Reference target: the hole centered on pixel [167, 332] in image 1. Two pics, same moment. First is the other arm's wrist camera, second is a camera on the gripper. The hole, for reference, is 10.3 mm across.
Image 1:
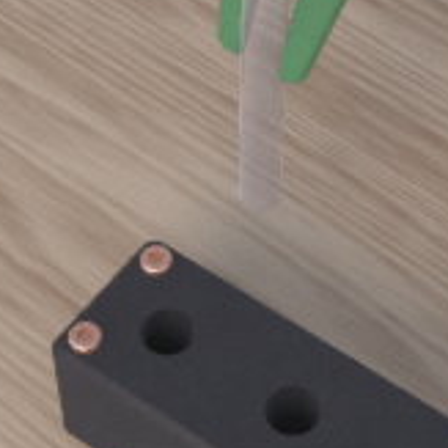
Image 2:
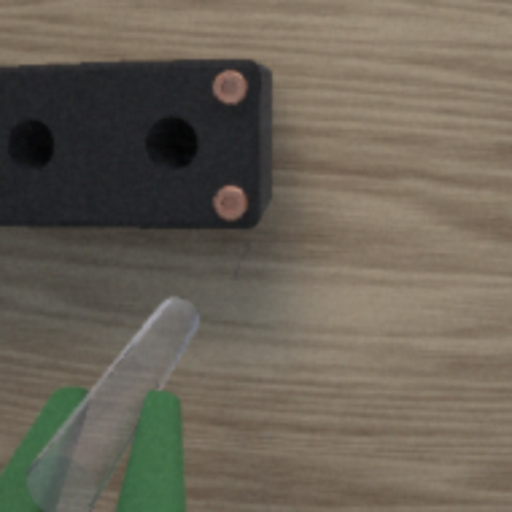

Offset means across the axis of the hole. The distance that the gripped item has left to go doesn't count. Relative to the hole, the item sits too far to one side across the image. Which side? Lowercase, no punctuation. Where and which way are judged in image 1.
right
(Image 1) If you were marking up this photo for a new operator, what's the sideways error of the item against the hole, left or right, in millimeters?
Right, 18.1 mm
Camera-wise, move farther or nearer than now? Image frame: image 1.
Nearer
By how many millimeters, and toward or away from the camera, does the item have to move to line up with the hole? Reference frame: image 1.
26.7 mm toward the camera.
